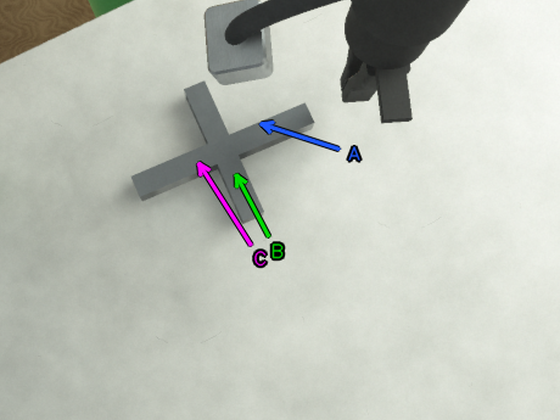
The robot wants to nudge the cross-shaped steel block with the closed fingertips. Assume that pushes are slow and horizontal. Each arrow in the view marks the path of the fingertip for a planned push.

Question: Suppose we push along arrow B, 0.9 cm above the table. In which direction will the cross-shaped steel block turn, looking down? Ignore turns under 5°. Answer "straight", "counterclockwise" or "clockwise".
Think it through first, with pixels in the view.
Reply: The push goes from (268, 235) to (236, 175).
In the view, it goes mostly up.
The center of mass is at (223, 152).
The push's line passes through the center of mass.
Pushing up, through the center of mass, slides it with almost no turn.
Answer: straight
